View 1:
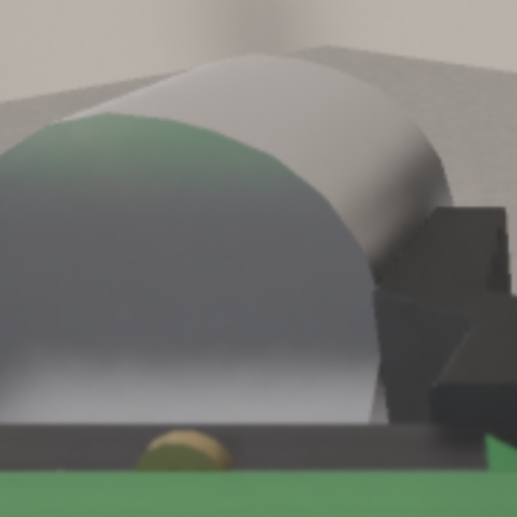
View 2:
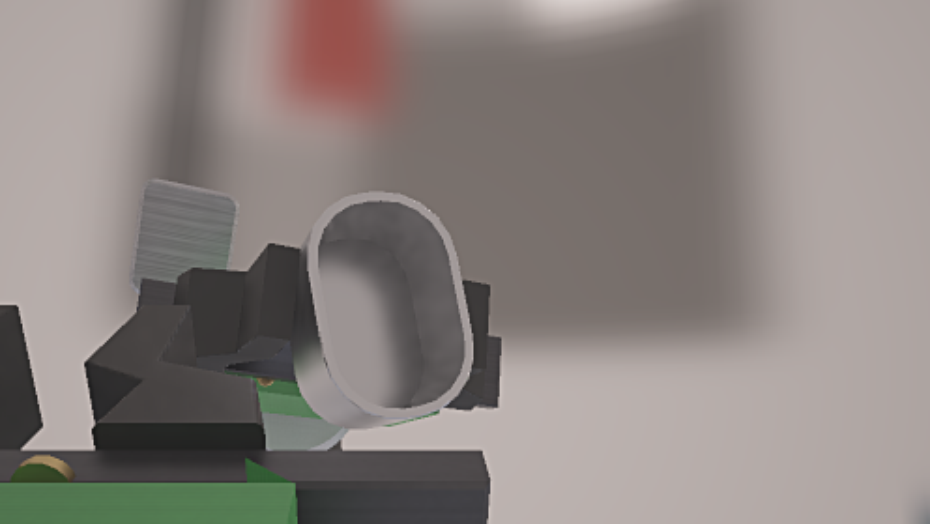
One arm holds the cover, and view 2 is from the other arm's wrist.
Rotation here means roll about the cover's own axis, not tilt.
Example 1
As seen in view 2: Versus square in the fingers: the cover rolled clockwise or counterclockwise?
Counterclockwise

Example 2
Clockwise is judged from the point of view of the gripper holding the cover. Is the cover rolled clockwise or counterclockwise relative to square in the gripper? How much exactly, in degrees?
Clockwise, 16°
